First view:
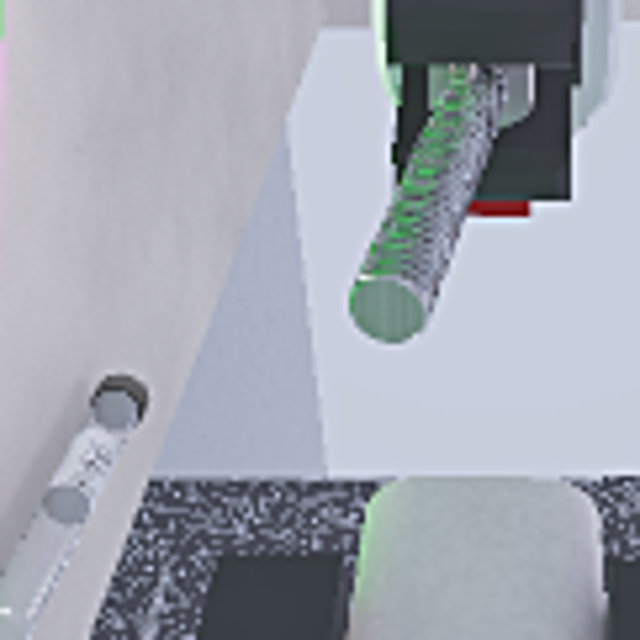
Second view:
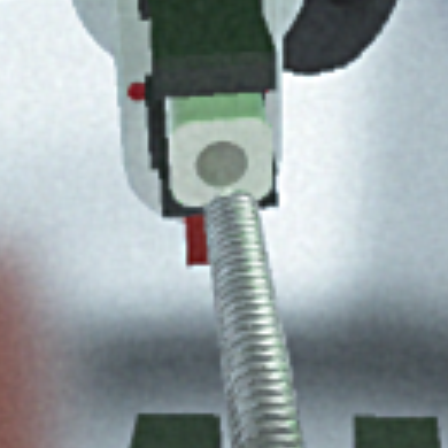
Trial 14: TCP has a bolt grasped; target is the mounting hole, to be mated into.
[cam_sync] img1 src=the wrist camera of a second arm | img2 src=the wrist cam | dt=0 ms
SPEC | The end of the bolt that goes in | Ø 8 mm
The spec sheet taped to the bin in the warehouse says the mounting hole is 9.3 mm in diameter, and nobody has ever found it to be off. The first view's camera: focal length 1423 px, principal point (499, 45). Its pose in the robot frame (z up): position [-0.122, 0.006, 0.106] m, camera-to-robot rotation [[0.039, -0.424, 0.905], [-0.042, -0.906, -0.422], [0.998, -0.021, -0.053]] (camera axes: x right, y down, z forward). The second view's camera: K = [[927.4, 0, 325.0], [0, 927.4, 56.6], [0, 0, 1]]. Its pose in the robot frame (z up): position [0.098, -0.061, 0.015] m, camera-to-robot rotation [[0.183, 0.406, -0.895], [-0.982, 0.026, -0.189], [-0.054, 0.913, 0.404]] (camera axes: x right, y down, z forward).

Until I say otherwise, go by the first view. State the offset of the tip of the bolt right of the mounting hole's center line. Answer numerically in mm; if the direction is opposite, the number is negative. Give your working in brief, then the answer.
Tip at (387, 311), mounting hole at (484, 566)
Gap along the axis ≈ 30.5 mm
Pushed straight in, it lands at (349, 556)
Its miss has a component of 135.8 px left
Scale that way ≈ 13.54 px/mm
Offset = 135.8 / 13.54 = 10.0 mm
So: -10.0

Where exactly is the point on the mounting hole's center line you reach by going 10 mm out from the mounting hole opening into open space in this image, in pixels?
(488, 472)

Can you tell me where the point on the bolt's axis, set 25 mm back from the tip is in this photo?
(441, 178)

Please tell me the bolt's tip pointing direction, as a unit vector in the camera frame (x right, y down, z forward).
[-0.16, 0.41, -0.90]

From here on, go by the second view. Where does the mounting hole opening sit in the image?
(221, 164)

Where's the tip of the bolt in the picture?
(231, 209)

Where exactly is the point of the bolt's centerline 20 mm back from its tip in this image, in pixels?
(247, 315)

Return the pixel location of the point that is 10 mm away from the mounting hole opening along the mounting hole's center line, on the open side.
(226, 194)

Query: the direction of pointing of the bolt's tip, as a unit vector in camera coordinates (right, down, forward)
[-0.19, -0.52, 0.84]

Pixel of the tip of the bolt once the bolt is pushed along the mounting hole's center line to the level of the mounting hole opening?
(215, 113)

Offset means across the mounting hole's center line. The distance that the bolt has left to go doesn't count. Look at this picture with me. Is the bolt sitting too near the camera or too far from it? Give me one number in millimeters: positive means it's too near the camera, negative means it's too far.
+10.0 mm

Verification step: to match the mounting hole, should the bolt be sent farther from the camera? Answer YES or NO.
YES
